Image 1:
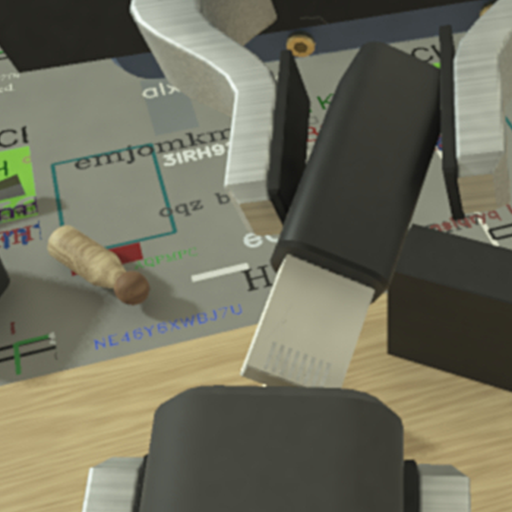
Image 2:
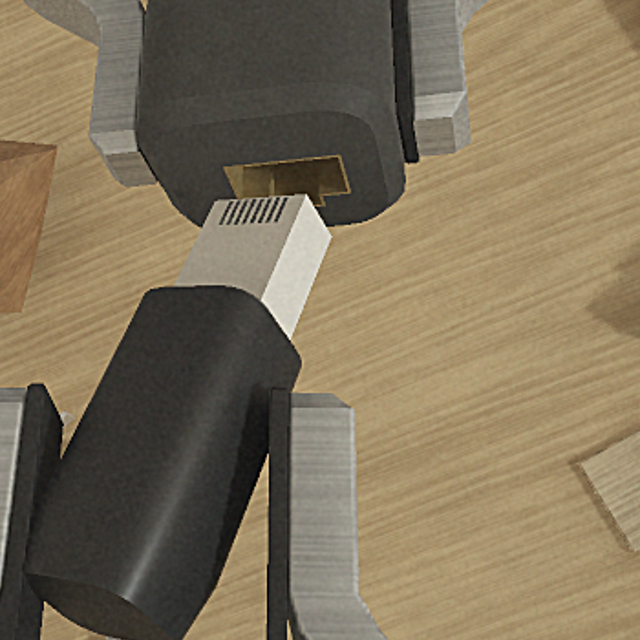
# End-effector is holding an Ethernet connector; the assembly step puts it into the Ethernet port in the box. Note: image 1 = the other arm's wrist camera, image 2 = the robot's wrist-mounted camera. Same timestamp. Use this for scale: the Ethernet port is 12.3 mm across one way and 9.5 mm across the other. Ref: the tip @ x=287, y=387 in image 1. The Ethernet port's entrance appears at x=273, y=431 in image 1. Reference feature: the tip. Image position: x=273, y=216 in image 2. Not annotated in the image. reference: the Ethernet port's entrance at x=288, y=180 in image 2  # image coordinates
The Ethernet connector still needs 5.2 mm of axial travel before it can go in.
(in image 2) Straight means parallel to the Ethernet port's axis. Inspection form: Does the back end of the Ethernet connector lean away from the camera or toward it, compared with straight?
The back end leans 7.9° toward the camera.
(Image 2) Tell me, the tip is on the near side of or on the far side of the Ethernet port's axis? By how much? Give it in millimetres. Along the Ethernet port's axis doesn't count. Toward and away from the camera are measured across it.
Near side, 1 mm
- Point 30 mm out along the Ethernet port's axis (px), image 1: x=289, y=227
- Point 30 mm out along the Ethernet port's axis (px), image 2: x=286, y=439
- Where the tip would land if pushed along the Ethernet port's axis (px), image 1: x=284, y=427
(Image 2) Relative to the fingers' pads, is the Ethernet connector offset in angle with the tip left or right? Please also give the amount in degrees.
Right, 18.6°
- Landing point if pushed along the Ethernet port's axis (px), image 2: x=274, y=175
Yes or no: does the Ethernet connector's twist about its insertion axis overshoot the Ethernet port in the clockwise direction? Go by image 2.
No
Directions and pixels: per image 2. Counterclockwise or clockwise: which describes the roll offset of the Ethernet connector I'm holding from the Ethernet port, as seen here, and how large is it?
Counterclockwise, 16.6°.
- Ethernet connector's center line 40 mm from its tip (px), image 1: x=386, y=111
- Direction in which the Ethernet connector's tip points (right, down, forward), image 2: [0.34, -0.76, 0.55]
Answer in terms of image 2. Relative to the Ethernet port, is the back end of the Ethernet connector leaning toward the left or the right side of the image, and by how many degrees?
Toward the left side, 18.6 degrees
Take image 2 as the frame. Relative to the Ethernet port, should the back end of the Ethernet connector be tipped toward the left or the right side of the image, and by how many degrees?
Toward the right side, 18.6 degrees
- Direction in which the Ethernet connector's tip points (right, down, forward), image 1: [-0.31, 0.91, -0.26]
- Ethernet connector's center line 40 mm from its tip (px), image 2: x=122, y=554
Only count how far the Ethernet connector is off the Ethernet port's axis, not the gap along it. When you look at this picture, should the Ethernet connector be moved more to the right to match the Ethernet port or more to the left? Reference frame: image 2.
right
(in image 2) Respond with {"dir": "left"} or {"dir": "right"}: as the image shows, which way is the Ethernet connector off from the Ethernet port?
{"dir": "left"}
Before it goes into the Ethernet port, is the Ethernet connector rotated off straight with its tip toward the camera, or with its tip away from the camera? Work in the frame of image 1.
It's rotated with its tip away from the camera.
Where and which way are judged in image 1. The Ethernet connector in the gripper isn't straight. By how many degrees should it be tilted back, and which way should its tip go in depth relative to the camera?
13.5°, tip toward the camera
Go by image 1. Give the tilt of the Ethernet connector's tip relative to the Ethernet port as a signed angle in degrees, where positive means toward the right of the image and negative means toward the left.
-15.1°
